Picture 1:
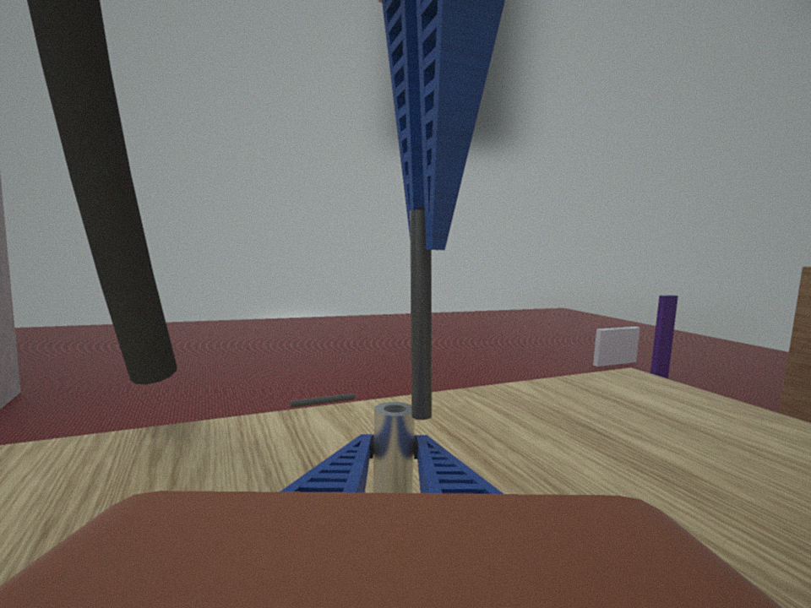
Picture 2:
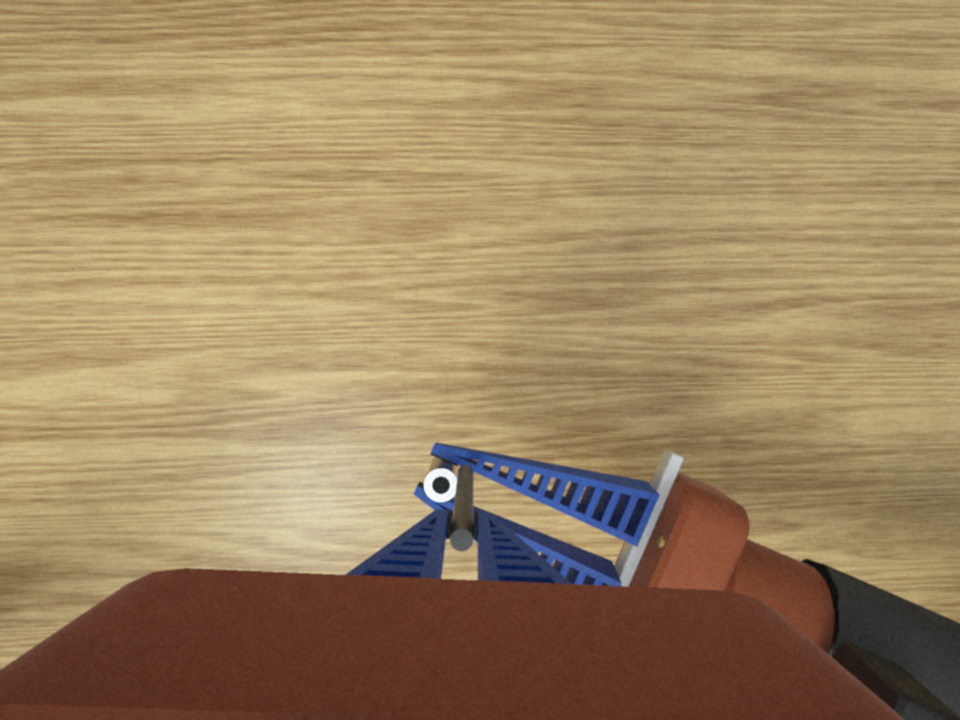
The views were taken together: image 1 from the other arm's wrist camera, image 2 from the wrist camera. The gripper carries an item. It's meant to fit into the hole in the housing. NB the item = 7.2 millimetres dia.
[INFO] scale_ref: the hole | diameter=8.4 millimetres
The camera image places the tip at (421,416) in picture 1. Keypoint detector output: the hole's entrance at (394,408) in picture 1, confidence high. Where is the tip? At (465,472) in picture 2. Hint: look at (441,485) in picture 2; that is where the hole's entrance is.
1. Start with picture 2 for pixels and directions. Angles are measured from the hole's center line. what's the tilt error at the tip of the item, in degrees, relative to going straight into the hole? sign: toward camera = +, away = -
+2°
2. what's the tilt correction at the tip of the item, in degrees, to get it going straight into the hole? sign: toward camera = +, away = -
-2°
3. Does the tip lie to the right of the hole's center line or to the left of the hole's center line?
right
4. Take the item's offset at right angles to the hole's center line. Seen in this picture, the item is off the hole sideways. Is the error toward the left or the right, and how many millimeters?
Toward the right, 10.2 mm
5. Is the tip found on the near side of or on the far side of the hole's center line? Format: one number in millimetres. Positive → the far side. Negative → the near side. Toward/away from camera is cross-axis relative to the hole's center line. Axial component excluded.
-7.3
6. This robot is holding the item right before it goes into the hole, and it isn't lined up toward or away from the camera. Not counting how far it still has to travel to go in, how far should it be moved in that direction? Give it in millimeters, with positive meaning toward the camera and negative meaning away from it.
-7.3 mm
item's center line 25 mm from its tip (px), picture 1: (421,347)
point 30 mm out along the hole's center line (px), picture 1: (396,329)
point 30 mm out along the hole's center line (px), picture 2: (436,507)
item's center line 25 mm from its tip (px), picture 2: (464,491)
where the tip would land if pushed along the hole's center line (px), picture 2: (465,472)
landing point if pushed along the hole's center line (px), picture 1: (421,416)
